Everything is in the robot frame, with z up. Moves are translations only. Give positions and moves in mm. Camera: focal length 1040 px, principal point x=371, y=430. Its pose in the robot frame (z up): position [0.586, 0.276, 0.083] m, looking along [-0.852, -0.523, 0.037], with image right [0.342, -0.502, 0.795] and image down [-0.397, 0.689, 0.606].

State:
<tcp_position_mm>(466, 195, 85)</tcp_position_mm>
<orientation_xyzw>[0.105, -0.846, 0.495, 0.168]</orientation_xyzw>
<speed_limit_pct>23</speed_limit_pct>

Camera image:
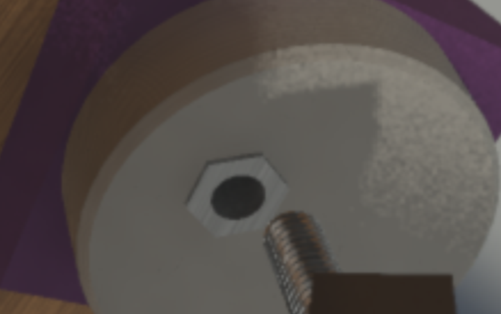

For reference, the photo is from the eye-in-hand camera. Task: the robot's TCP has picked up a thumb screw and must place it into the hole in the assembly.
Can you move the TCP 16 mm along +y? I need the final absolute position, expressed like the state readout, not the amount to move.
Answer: (466, 211, 85)
